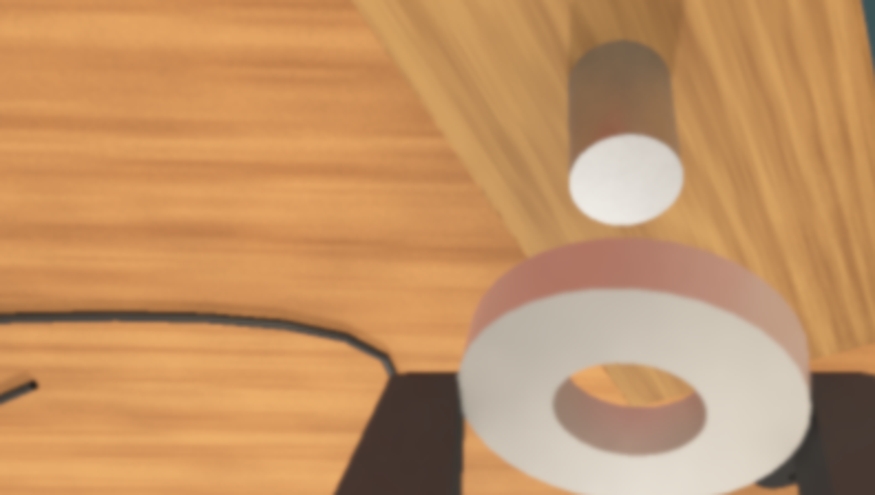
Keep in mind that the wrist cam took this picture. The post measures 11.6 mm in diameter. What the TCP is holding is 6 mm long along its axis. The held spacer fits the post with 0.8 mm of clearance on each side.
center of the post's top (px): [626, 182]
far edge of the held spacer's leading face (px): [641, 455]
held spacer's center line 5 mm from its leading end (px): [629, 406]
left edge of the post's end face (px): [570, 188]
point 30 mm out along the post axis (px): [644, 423]
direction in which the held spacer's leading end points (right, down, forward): [0.14, -0.82, 0.55]
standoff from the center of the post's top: 23.1 mm
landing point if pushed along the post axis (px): [622, 185]
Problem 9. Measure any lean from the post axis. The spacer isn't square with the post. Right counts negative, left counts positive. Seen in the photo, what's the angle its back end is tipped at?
8°
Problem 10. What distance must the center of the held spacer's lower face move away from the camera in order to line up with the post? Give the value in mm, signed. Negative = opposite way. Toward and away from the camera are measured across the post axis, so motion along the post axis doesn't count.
-0.4
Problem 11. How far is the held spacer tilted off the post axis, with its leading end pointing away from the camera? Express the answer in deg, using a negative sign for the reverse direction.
2
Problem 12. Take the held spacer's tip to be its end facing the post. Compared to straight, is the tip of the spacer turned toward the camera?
No
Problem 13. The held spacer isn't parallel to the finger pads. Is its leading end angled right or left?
right
